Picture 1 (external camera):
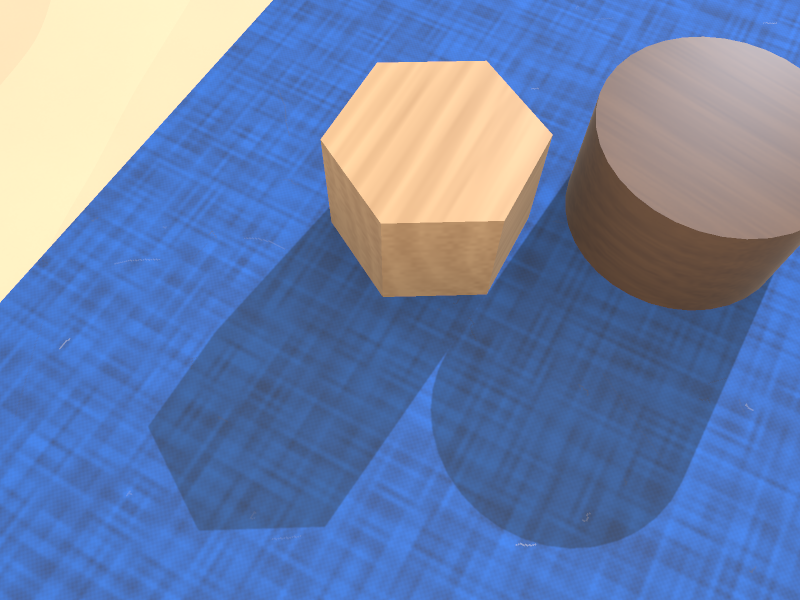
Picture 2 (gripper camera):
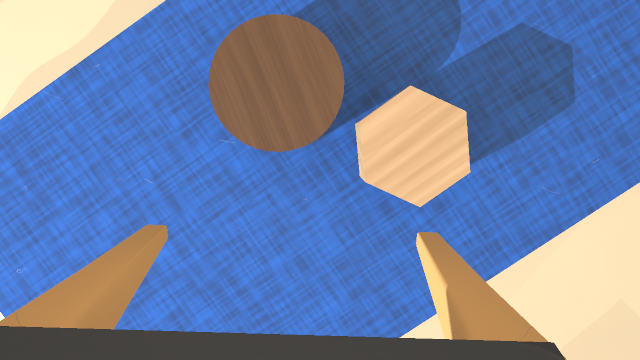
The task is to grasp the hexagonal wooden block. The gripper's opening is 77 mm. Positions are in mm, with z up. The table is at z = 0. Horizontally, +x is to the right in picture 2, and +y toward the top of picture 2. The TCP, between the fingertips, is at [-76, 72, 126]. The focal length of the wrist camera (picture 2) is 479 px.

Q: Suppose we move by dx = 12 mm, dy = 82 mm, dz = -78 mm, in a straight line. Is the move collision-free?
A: Yes
